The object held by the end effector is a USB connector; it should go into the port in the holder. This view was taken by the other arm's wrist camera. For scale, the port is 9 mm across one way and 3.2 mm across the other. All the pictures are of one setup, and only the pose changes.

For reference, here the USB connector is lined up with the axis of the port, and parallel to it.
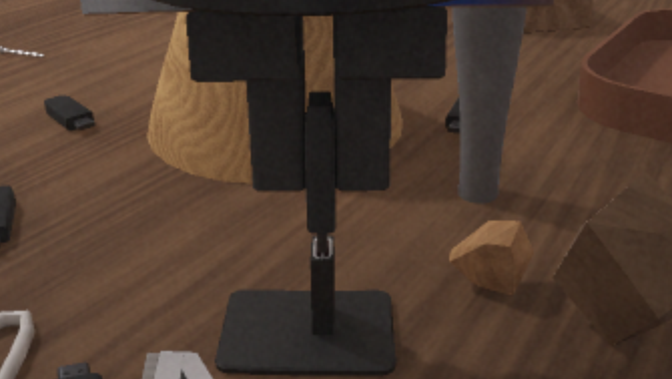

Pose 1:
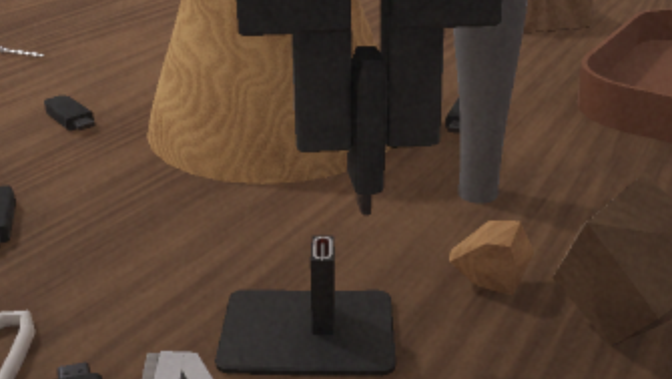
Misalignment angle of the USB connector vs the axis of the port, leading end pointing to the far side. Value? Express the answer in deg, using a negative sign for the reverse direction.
0
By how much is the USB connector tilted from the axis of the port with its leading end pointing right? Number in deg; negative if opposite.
-2

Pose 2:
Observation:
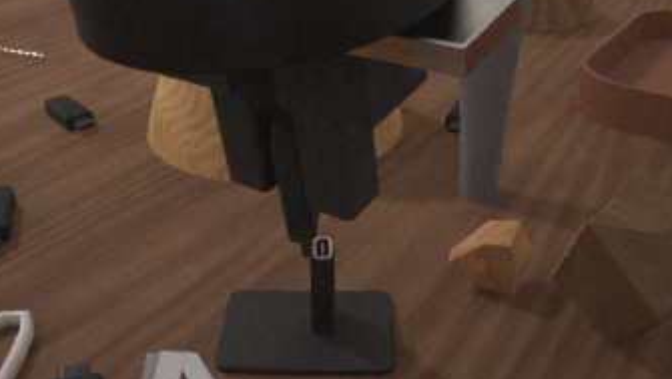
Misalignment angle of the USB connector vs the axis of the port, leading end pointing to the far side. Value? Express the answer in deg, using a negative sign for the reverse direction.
8
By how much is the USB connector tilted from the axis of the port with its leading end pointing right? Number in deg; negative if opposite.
6

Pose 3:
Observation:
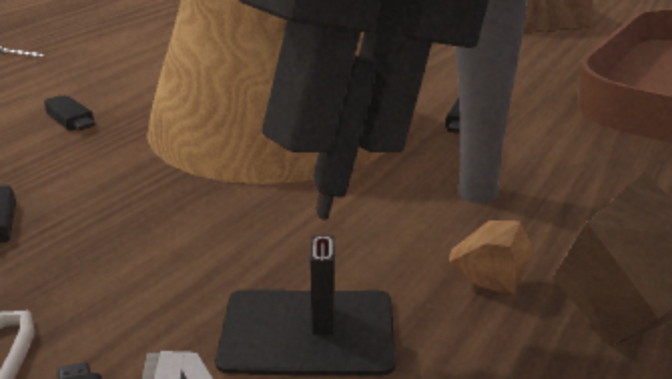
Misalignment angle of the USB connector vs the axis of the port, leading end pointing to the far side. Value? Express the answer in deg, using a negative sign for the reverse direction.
-9
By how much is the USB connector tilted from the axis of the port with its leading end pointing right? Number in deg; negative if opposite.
-15
